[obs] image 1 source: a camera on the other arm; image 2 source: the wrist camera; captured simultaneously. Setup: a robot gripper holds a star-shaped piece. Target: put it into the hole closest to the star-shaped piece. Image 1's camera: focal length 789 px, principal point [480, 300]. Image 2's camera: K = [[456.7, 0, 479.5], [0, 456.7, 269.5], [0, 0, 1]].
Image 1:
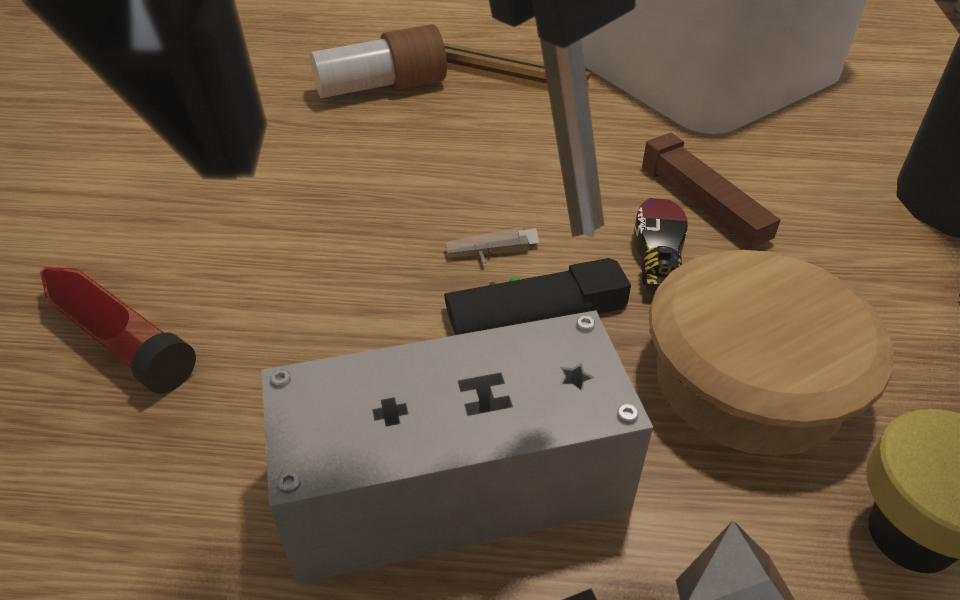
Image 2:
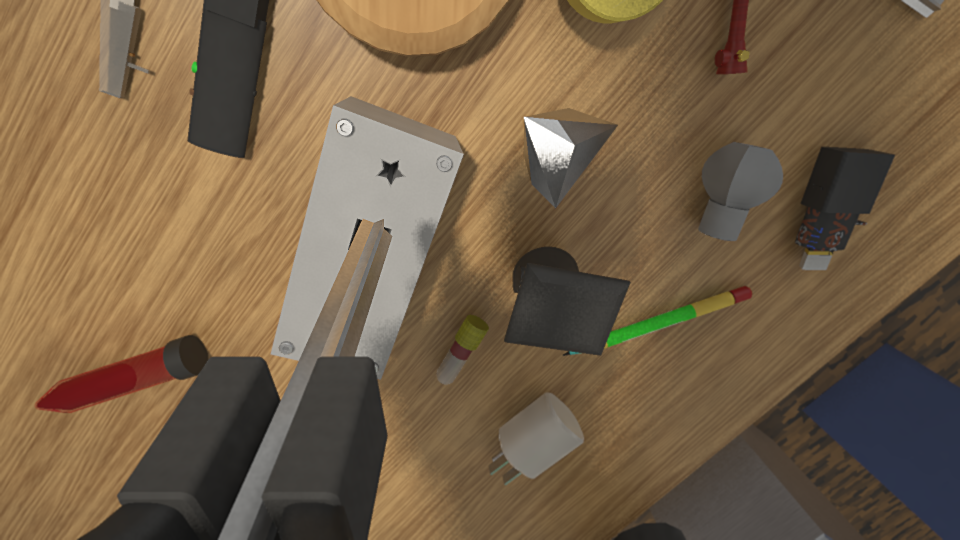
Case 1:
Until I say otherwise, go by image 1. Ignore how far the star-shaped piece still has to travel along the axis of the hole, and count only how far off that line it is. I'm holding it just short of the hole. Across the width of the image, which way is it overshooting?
To the left.
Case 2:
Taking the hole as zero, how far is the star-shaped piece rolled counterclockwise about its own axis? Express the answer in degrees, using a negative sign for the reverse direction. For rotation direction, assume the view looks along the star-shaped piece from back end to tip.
3
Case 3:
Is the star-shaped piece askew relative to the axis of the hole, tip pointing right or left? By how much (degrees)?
right, 11 degrees
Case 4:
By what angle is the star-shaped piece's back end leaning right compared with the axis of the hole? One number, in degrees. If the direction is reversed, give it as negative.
-11
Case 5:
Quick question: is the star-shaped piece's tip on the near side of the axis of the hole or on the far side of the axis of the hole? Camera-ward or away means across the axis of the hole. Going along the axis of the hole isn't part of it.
near side
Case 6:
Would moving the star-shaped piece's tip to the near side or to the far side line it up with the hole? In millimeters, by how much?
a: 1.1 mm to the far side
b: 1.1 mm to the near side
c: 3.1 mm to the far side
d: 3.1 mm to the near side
a
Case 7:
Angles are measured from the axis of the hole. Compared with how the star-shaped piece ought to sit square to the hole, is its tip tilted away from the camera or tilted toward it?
Away from the camera
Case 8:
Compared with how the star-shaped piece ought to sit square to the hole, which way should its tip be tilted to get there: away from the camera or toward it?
Toward it
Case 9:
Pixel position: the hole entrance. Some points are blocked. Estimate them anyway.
[575, 376]
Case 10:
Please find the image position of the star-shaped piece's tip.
[586, 229]
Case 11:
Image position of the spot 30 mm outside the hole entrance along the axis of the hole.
[585, 304]
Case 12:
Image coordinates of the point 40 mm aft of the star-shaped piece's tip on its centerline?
[565, 84]
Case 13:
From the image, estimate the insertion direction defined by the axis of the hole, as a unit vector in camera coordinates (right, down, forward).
[0.00, 0.71, 0.70]
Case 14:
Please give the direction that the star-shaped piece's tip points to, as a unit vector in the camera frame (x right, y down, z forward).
[0.20, 0.70, 0.69]
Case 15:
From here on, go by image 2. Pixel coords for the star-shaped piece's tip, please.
[375, 230]
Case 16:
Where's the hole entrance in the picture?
[390, 172]
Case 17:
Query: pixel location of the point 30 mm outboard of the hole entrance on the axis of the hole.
[384, 194]
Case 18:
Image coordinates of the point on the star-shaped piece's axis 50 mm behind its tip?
[317, 382]
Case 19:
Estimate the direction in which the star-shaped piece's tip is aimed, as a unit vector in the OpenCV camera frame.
[0.00, -0.56, 0.83]
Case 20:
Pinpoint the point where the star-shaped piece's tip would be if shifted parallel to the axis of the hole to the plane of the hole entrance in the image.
[389, 178]
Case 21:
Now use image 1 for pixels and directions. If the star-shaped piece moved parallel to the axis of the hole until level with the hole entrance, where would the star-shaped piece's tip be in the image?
[568, 378]
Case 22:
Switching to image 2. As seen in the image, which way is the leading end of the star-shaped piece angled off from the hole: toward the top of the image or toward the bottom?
top
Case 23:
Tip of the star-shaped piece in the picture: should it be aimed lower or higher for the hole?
lower
